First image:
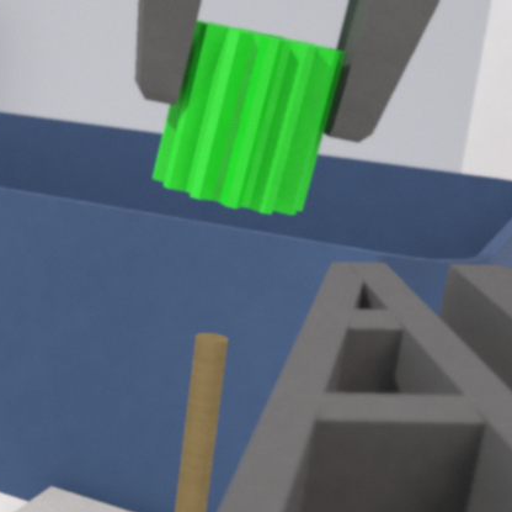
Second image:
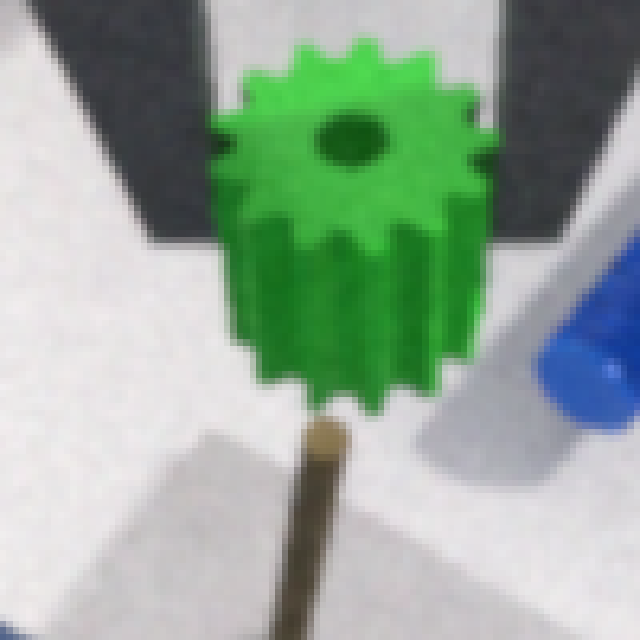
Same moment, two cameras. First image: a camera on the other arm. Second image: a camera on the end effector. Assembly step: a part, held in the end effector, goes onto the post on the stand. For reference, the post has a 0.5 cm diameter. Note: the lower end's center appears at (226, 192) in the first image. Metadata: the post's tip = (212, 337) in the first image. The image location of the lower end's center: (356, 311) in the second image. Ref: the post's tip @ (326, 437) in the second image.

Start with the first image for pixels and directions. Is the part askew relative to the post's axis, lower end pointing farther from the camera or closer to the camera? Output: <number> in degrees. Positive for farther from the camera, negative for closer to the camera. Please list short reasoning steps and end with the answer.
If it were straight, the part would be seen about 81° from end-on
It's seen about 81° from end-on
Its top leans 81 - 81 = 0°
=> 0
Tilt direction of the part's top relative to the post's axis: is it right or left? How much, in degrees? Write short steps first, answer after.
Lower end at (226, 192)
20 mm back along its center line: (260, 60)
If it were straight, that would be at (243, 57)
The difference has a component of 17.3 px right
At about 6.93 px/mm, that's 17.3 / 6.93 = 2.5 mm
Its top leans asin(2.5 / 20) = 7° that way, so its lower end points left
=> 7 deg right
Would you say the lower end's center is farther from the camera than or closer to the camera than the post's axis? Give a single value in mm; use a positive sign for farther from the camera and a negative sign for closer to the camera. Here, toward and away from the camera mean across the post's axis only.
0.0
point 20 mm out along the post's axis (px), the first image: (227, 212)
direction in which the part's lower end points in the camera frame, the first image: [-0.19, 0.94, 0.29]
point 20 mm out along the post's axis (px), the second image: (347, 327)
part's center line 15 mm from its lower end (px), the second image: (354, 207)
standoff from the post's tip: 23.0 mm
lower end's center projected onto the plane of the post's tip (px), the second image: (331, 438)
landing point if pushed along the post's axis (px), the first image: (208, 337)
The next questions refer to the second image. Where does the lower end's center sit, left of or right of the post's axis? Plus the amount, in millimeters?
0.5 mm right
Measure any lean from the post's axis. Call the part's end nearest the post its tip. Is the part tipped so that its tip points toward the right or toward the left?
Its tip points toward the right.
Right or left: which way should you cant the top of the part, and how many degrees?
Right, 7 degrees
